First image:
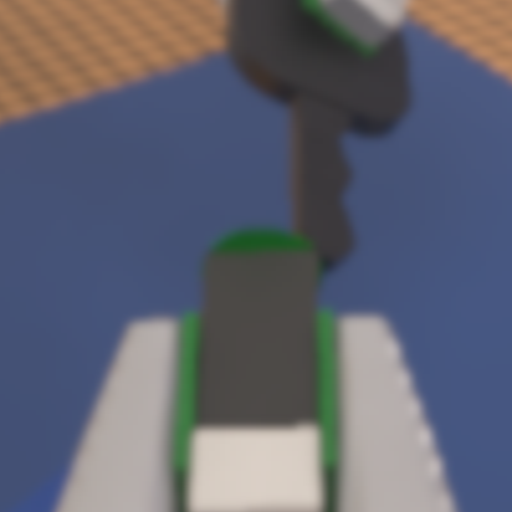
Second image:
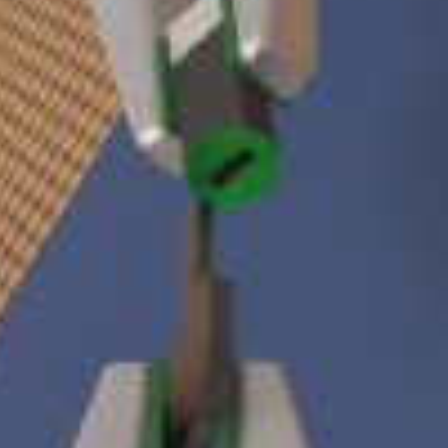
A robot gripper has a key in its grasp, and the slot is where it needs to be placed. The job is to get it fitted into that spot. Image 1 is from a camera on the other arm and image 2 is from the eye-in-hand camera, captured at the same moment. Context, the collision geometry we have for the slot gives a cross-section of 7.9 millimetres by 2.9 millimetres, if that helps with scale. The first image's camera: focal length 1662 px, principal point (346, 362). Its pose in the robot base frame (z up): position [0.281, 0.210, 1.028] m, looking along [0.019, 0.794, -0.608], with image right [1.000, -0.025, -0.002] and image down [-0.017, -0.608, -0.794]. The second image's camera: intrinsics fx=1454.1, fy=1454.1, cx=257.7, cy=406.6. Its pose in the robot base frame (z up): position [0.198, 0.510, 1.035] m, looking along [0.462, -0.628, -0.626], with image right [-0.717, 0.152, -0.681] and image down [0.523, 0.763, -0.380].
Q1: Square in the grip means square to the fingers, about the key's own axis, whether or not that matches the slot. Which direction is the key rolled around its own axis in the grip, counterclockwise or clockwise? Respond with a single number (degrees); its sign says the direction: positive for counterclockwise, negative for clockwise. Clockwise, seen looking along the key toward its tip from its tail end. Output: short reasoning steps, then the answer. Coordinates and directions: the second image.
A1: Across its tip, its midline runs from (191, 207) to (207, 211)
Square in the fingers, that would run from (191, 209) to (207, 209)
So it's rolled about 17° clockwise
Final answer: -17

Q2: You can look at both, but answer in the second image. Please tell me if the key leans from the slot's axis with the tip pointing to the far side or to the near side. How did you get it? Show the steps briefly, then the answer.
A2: Tip at (199, 209)
30 mm back along its center line: (195, 348)
If it were straight, that would be at (216, 364)
The difference has a component of 16.4 px to the near side
At about 5.71 px/mm, that's 16.4 / 5.71 = 2.9 mm
Its tail end leans asin(2.9 / 30) = 6° that way, so its tip points to the far side
Final answer: Far side

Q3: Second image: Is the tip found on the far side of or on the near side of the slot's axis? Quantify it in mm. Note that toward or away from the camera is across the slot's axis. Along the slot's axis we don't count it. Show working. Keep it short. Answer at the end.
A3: The second image: tip at (199, 209), slot at (231, 167)
The first image: tip at (325, 264), slot at (261, 275)
Let g be the gap along the axis, d the offset away from the second image's camera, and s the offset to the right in the second image
s ≈ -5.1 mm
In the second image it looks 5.0 mm out along the axis: 0.62 g + 0.79 d + 0.02 s = 5.0
In the first image it looks 1.3 mm out along the axis: 0.63 g - 0.57 d - 0.53 s = 1.3
Solving: g = 2.1 mm, d = 4.8 mm
Final answer: 4.8 mm to the far side

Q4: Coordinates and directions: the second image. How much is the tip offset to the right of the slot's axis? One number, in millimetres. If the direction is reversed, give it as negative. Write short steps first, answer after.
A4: Tip at (199, 209), slot at (231, 167)
Gap along the axis ≈ 2.2 mm
Pushed straight in, it lands at (198, 199)
Its miss has a component of 37.0 px left
Scale that way ≈ 7.26 px/mm
Offset = 37.0 / 7.26 = 5.1 mm
Final answer: -5.1

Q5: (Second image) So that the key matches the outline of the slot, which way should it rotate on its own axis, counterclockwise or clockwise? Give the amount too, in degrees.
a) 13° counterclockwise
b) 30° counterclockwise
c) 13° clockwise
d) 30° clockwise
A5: d

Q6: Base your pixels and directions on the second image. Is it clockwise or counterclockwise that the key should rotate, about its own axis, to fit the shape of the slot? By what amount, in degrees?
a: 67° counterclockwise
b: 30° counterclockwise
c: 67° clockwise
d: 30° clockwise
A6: d

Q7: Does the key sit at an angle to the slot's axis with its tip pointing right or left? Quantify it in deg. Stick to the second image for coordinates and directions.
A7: 4° right

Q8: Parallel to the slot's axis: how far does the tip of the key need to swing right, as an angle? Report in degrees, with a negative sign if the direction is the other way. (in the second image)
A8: -4

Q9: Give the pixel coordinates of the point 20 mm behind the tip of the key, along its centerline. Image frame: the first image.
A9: (321, 143)

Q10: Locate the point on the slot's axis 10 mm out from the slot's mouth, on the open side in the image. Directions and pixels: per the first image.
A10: (262, 220)

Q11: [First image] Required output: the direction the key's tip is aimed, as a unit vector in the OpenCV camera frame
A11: [0.03, 0.75, -0.66]

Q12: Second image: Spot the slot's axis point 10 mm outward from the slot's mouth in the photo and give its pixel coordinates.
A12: (238, 215)

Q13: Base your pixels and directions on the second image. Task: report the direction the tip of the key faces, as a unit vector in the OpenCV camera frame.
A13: [-0.02, -0.67, 0.74]

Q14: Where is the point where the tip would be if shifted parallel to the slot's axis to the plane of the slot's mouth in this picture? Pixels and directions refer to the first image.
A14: (325, 277)

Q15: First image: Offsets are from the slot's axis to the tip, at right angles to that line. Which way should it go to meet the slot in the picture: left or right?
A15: Left

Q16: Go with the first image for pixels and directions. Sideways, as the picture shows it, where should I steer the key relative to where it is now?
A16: Further left

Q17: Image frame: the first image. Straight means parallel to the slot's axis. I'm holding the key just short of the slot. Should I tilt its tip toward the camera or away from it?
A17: Toward the camera.

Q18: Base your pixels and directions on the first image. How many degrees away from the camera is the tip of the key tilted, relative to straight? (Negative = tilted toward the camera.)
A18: 7°
